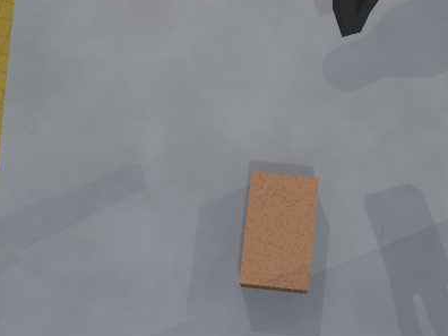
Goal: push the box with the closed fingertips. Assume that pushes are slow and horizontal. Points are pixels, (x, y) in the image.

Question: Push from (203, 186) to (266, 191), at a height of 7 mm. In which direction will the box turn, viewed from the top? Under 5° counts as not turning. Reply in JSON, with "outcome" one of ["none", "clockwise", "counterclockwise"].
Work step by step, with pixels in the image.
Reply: In the image, it goes mostly right.
The center of mass is at (279, 233).
The push's line passes above the center of mass.
Pushing right, above the center of mass, turns it clockwise.
Answer: {"outcome": "clockwise"}
